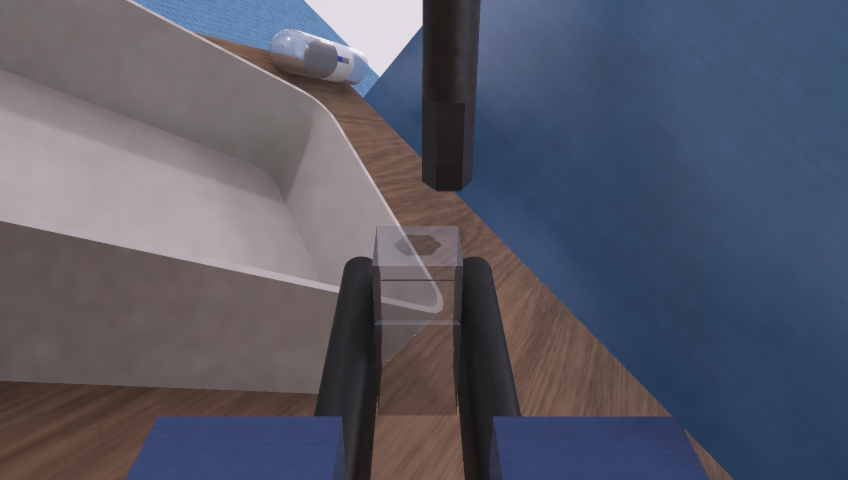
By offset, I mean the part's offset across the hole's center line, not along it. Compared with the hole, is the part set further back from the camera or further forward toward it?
Further forward
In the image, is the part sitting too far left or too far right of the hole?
Right
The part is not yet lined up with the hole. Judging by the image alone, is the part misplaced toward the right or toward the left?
Toward the right
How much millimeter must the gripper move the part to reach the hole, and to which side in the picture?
3 mm to the left
